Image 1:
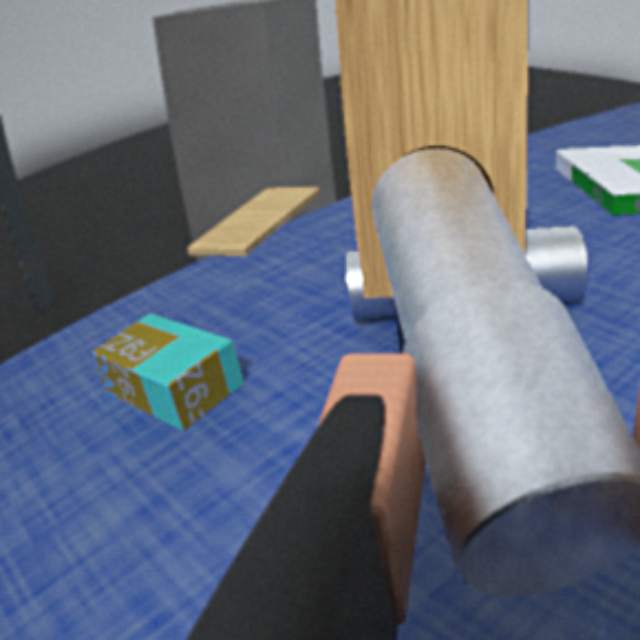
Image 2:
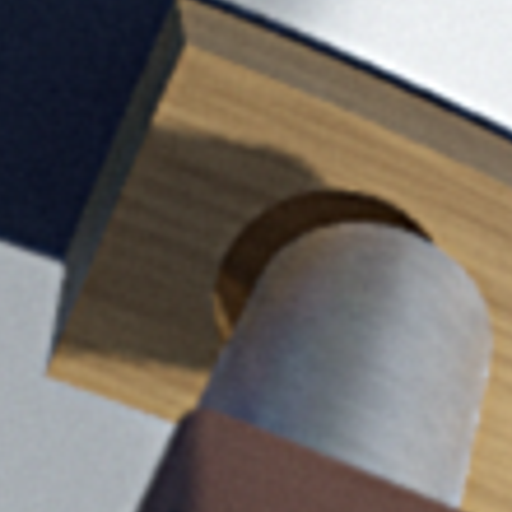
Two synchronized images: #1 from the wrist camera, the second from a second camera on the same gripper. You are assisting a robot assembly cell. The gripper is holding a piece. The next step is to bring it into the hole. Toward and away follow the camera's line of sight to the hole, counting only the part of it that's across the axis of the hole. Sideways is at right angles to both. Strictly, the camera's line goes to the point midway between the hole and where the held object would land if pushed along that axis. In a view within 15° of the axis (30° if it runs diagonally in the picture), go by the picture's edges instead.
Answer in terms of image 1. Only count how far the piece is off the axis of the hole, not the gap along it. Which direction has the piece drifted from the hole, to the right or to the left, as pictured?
It has drifted to the left.
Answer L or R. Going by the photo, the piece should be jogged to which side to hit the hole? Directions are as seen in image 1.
R
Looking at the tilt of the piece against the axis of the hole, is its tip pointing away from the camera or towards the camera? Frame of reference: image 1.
towards
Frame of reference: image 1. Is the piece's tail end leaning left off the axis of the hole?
no
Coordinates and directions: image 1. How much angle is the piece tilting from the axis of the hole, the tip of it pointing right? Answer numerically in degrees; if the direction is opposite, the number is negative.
-19
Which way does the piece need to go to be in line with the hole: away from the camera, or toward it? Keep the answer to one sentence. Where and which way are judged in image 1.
It needs to go away from the camera.
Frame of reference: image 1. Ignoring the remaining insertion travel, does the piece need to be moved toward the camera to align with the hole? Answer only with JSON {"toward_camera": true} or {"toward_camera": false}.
{"toward_camera": false}
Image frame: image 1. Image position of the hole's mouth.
[438, 199]
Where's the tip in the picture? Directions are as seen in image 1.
[429, 200]
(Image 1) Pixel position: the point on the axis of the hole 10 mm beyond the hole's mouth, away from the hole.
[432, 217]
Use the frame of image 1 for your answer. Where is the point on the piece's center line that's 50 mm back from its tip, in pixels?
[506, 397]
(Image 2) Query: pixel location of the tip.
[370, 333]
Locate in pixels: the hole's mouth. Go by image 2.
[332, 302]
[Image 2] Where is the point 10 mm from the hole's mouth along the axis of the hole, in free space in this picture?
[346, 340]
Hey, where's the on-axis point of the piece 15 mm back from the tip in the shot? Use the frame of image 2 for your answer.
[337, 426]
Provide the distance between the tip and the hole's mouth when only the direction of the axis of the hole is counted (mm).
7 mm
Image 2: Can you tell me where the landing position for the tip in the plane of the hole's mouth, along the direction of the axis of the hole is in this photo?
[359, 306]
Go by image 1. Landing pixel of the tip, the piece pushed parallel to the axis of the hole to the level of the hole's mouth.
[433, 187]
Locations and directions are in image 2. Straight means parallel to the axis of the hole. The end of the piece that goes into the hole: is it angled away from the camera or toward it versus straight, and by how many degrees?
Toward the camera, 3°
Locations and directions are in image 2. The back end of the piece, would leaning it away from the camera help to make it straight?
No
